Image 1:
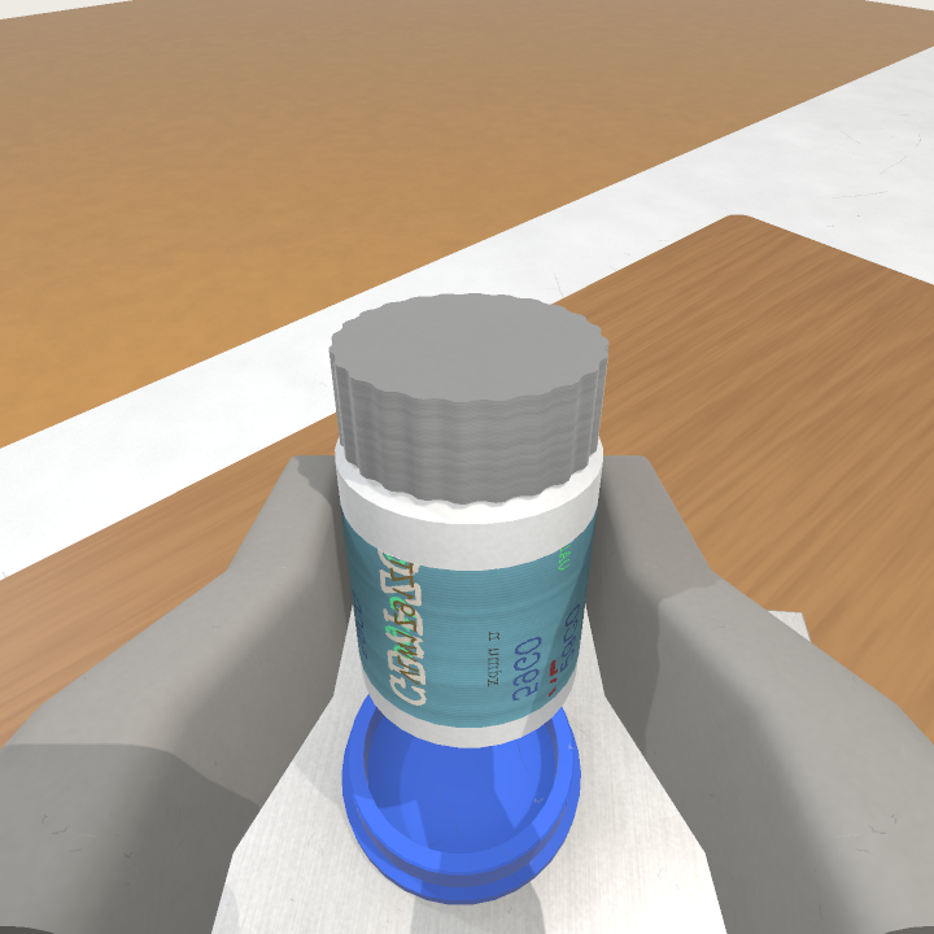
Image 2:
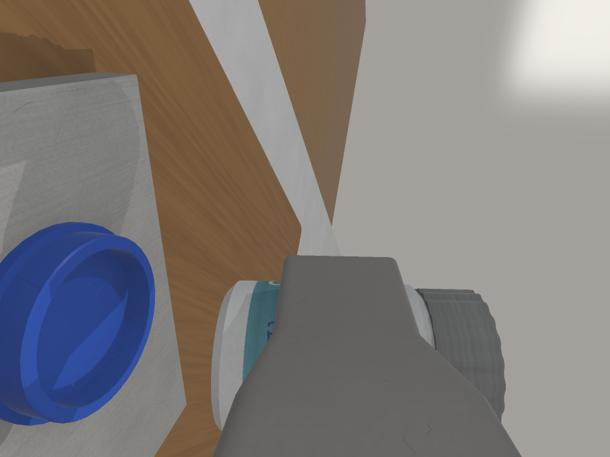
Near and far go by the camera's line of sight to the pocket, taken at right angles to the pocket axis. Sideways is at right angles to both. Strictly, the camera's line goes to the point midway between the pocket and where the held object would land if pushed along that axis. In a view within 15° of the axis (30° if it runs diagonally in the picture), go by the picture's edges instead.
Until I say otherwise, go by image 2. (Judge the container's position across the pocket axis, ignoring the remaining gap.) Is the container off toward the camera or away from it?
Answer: away
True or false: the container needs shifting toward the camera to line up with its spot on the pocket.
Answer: True
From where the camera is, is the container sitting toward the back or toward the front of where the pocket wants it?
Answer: back
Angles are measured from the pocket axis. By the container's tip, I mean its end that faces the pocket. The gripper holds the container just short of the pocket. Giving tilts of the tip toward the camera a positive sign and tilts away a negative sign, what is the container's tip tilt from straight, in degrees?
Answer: +8°
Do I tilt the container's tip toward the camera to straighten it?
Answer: No.
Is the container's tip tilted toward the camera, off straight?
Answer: Yes.
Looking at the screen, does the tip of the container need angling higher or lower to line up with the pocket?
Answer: Higher
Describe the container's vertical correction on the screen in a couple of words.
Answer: Move it up
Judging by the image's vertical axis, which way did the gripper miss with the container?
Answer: Down
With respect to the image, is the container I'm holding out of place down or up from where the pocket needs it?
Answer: down
